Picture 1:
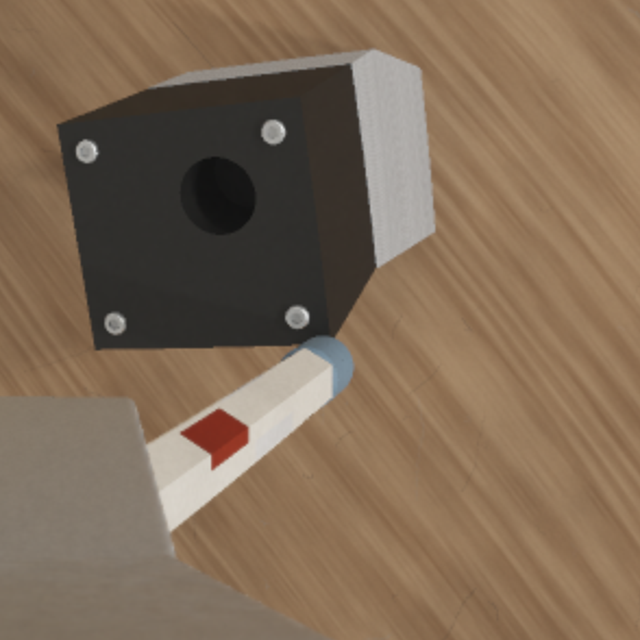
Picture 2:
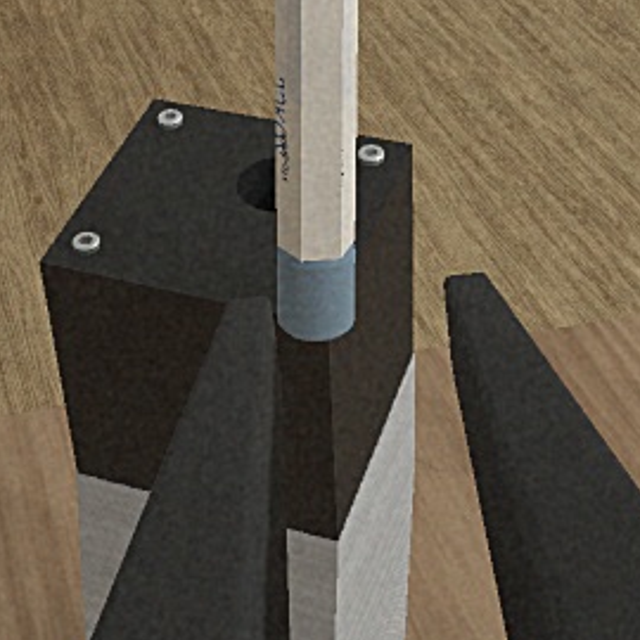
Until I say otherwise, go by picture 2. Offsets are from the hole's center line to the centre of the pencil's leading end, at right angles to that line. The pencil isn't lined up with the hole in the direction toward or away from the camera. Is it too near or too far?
Too near
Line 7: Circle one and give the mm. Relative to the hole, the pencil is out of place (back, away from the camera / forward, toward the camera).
Forward, toward the camera, 35.2 mm
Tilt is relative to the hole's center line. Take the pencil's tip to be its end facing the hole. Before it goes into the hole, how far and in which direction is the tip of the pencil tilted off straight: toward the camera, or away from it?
10° toward the camera
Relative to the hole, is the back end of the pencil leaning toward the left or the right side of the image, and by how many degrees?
Toward the right side, 3 degrees
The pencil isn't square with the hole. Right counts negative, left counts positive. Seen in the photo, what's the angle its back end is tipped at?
-3°
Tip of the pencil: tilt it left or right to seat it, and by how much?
Right by 3°
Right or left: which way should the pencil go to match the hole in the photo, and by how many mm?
Left, 4.1 mm
